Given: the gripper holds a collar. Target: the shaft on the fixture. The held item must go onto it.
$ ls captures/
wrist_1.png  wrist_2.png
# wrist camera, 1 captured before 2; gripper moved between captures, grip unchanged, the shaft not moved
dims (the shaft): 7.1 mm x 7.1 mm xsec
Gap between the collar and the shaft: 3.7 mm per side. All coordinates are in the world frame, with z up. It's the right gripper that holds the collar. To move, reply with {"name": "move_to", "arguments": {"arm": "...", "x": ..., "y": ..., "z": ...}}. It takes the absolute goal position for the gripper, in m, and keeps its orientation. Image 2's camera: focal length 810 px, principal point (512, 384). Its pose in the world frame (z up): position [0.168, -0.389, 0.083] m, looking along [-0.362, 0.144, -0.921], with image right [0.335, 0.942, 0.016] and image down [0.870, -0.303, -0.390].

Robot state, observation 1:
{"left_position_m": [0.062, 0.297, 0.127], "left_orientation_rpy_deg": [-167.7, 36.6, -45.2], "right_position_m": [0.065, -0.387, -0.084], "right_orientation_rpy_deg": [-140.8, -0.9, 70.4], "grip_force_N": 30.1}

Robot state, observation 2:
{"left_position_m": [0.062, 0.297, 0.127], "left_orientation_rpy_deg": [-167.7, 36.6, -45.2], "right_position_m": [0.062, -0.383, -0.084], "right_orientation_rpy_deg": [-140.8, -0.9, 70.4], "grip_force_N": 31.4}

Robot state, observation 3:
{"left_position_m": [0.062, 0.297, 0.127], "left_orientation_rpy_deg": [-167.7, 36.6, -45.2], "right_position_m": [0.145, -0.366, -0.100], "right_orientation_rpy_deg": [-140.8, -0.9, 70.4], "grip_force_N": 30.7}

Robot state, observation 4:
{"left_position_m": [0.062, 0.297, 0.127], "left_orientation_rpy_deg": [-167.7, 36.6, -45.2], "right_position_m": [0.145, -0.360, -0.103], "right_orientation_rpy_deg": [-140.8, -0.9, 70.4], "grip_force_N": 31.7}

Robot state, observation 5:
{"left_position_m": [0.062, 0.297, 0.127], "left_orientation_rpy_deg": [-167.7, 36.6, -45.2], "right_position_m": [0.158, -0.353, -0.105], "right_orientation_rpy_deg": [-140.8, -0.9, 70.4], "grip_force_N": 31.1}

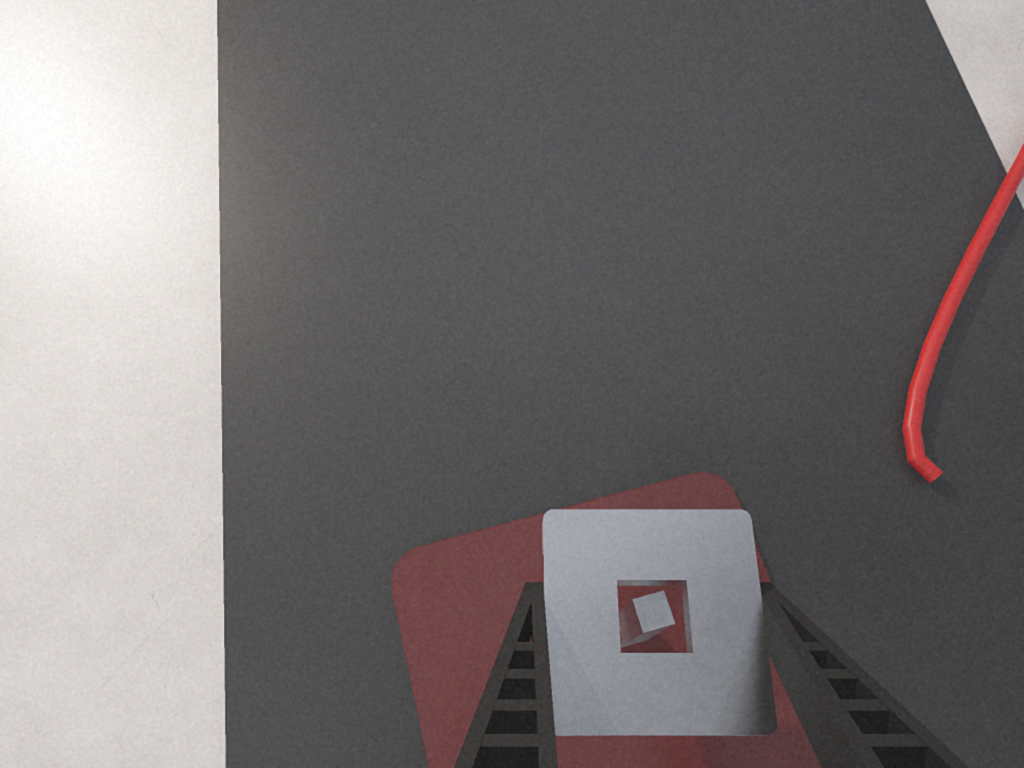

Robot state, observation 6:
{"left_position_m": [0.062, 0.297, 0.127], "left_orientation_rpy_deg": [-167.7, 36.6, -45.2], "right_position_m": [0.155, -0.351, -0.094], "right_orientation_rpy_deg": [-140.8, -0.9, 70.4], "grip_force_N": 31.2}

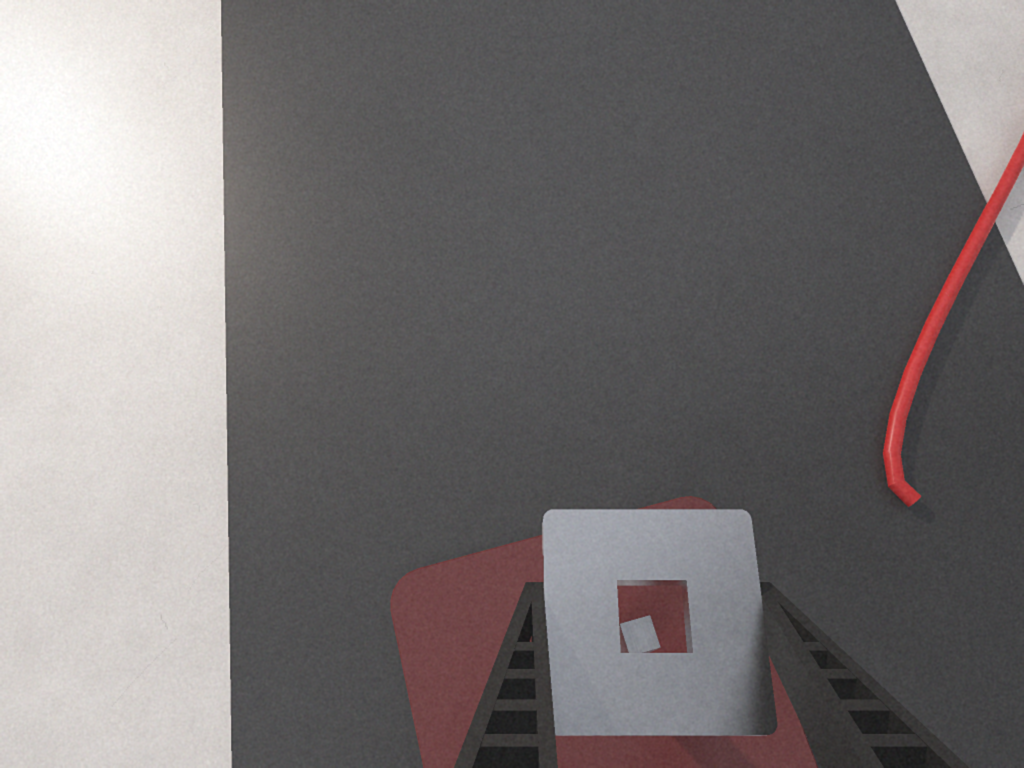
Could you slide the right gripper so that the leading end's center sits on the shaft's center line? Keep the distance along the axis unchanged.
{"name": "move_to", "arguments": {"arm": "right", "x": 0.157, "y": -0.352, "z": -0.094}}
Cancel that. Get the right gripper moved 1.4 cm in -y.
{"name": "move_to", "arguments": {"arm": "right", "x": 0.155, "y": -0.365, "z": -0.094}}
